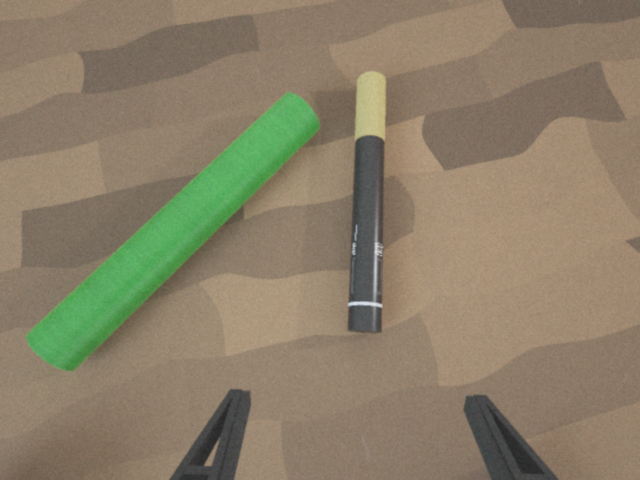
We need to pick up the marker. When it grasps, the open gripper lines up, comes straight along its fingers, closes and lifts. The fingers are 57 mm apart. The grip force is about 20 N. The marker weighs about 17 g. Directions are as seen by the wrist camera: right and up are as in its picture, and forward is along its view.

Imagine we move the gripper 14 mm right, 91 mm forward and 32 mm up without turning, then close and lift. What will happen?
It's held firmly, and lifts cleanly.
